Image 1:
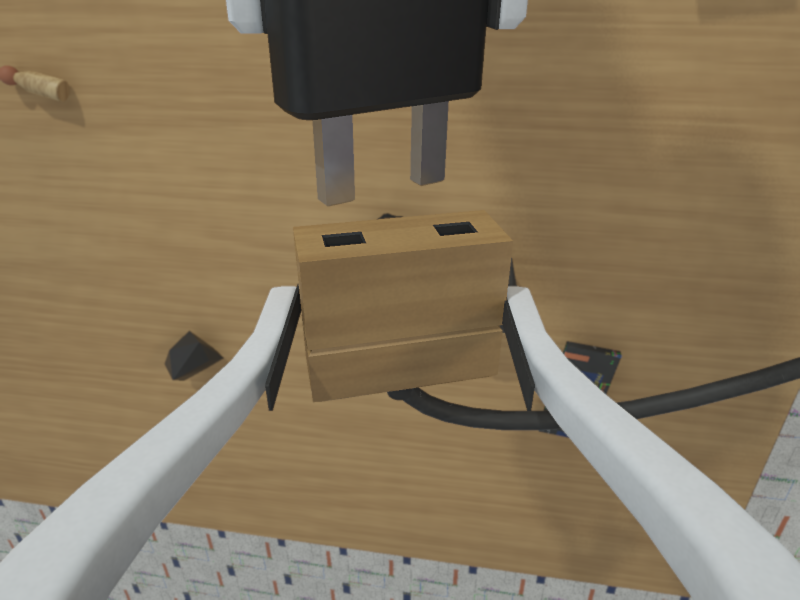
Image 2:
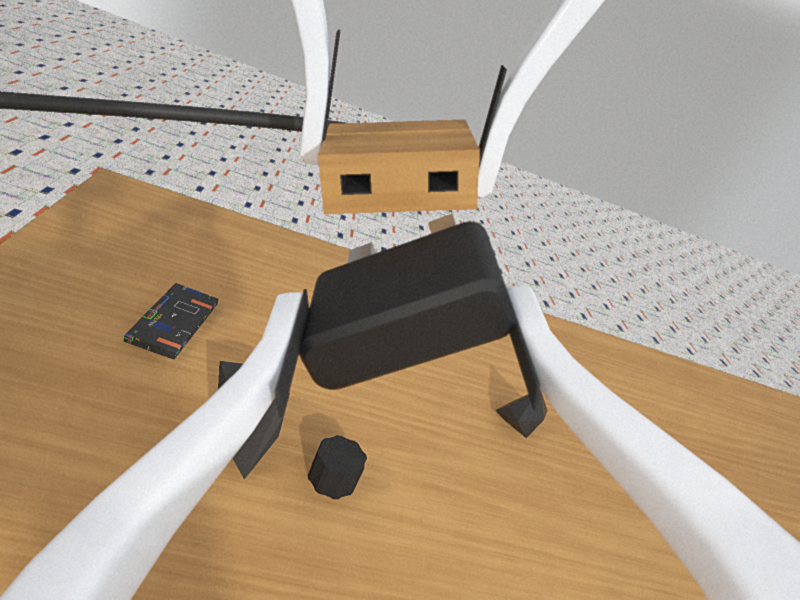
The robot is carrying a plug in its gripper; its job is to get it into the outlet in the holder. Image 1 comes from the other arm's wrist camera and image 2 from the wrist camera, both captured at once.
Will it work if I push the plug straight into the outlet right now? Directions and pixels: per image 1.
No. Turn the plug 19° clockwise, as seen from its rear end. Move the plug 3.3 mm right and 13.1 mm to the near side. Then slide it straight in.
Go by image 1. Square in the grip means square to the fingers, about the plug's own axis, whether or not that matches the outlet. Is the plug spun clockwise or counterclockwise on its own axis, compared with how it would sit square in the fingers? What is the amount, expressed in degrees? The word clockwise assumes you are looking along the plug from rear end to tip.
19° counterclockwise
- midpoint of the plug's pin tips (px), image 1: (383, 191)
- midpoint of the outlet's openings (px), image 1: (400, 233)
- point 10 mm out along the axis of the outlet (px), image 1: (400, 183)
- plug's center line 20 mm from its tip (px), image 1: (383, 91)
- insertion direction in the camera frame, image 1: [0.00, 0.86, 0.52]
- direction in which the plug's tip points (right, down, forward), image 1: [-0.01, 0.85, 0.52]
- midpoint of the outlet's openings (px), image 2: (399, 182)
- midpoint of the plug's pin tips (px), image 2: (402, 237)
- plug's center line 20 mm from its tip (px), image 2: (403, 273)
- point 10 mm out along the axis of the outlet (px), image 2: (400, 196)
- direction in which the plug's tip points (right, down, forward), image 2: [-0.01, -0.50, 0.87]
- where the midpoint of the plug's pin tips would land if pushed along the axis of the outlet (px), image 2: (402, 232)
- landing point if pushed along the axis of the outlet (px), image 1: (384, 207)
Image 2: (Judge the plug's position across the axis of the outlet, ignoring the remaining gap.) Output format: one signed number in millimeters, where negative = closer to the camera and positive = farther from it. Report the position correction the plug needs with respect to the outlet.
-13.5
